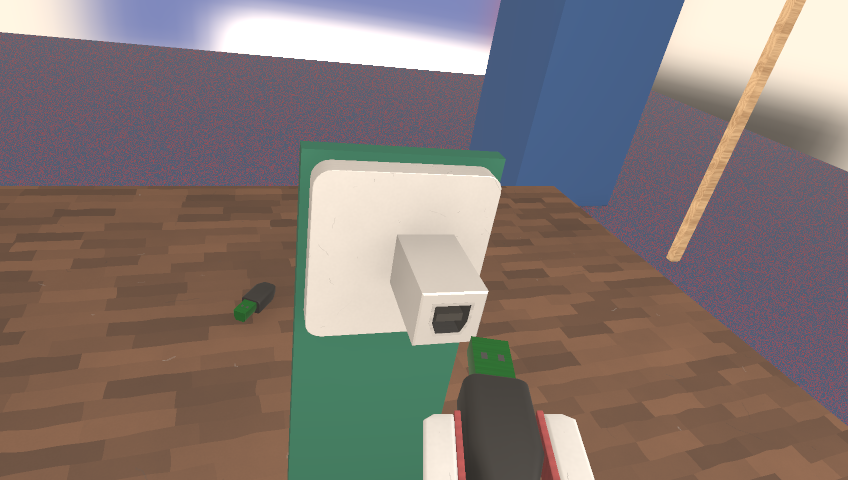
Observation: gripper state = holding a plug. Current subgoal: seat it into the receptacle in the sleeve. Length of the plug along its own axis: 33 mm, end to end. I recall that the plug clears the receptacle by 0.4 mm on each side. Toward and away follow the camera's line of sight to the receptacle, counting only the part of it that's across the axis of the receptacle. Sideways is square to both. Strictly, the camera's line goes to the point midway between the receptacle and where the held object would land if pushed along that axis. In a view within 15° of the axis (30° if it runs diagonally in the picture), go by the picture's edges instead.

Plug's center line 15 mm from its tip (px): (493, 405)
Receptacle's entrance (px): (450, 319)
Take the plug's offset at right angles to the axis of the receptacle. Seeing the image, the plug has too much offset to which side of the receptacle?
The right
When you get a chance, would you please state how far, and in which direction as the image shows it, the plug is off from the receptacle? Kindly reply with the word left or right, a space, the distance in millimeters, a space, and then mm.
right 3.9 mm
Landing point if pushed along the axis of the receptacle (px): (468, 318)
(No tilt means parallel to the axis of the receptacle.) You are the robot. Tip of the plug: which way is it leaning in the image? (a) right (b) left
a
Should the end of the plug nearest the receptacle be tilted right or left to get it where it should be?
left
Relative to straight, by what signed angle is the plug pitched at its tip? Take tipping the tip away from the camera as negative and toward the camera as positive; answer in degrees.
-8°
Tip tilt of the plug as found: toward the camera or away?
As found, the tip is tilted 8° away from the camera.
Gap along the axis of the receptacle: 10.9 mm
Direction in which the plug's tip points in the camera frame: [0.00, -0.50, 0.87]
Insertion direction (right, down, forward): [-0.26, -0.52, 0.81]
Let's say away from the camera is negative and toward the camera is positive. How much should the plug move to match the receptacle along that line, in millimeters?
+2.2 mm
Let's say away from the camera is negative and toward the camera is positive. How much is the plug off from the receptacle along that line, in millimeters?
-2.2 mm
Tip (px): (485, 350)
